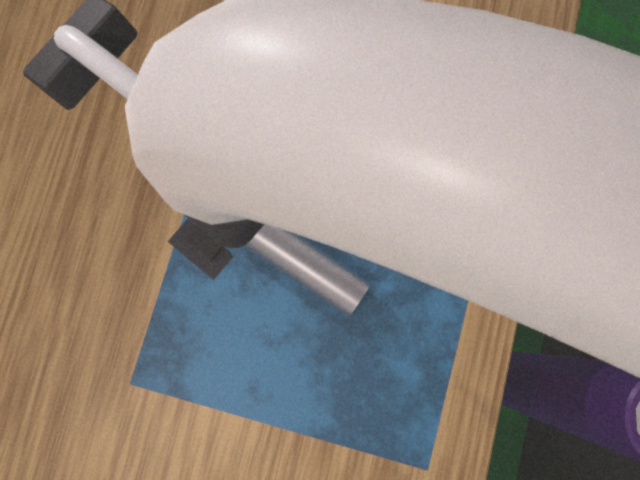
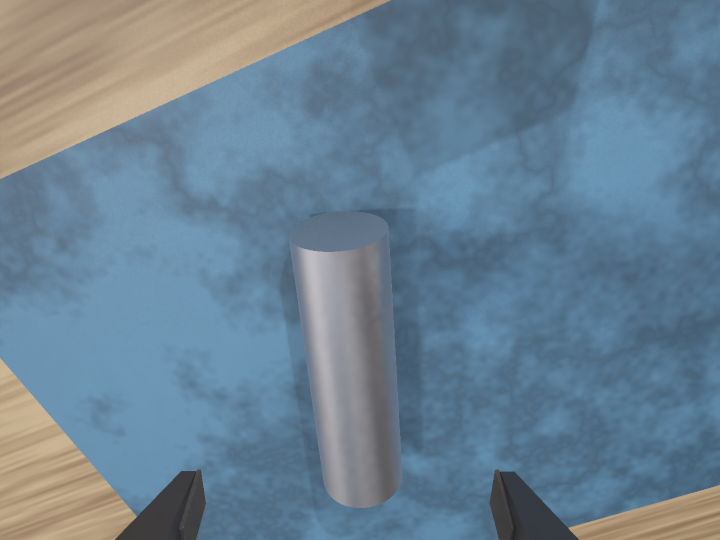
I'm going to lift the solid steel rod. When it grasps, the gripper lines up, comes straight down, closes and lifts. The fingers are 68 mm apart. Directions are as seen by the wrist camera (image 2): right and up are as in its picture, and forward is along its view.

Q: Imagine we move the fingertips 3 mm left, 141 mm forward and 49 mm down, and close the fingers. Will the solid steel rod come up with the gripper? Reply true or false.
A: false

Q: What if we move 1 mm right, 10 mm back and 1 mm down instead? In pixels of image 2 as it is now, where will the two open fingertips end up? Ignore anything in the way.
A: [197, 509] and [508, 509]

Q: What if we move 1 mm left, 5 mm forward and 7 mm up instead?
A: [203, 450] and [481, 450]

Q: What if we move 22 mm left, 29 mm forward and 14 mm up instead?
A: [153, 398] and [392, 399]

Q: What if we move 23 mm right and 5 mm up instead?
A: [302, 466] and [589, 466]
